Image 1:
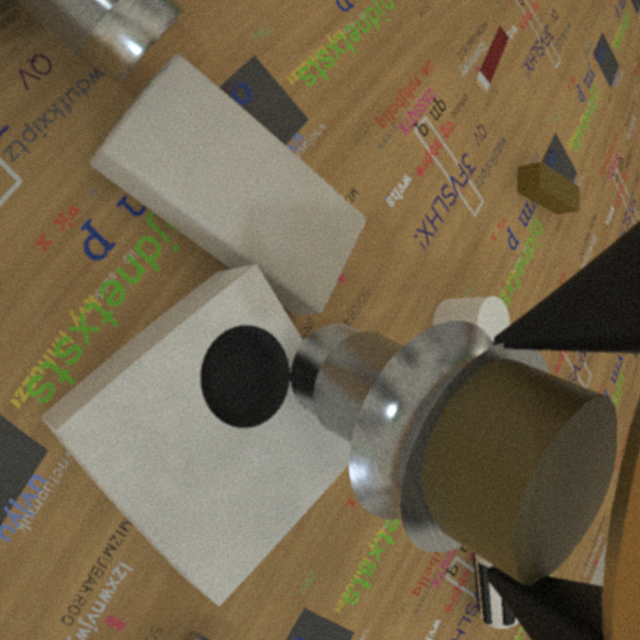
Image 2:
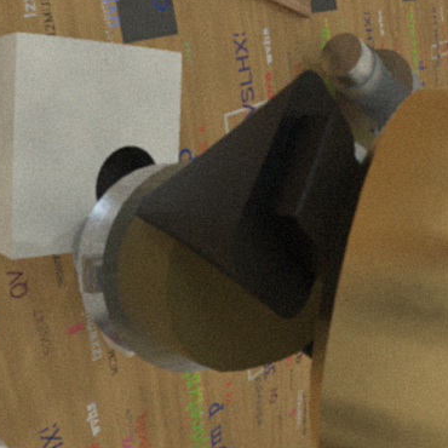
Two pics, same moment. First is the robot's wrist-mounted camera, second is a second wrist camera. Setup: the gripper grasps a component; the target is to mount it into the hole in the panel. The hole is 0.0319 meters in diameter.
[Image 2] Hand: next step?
Tilt the component's rear end 5° down in the image and 16° away from the camera, pivoting on its tip. Move the component 25.1 mm up in the image and 6.7 mm away from the camera. Then slide it straight in.
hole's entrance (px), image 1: (247, 376)
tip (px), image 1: (327, 367)
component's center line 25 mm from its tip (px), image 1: (378, 395)
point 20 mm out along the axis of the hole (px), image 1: (281, 381)
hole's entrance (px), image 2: (129, 186)
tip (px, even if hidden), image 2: (109, 248)
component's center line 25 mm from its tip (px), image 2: (137, 254)
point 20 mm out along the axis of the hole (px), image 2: (163, 192)
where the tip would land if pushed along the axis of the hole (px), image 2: (98, 245)
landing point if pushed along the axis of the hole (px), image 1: (314, 366)
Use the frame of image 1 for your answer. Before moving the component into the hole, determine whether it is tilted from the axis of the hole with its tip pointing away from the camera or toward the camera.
toward
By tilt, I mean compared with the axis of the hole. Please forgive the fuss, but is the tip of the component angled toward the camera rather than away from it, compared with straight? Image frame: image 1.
Yes
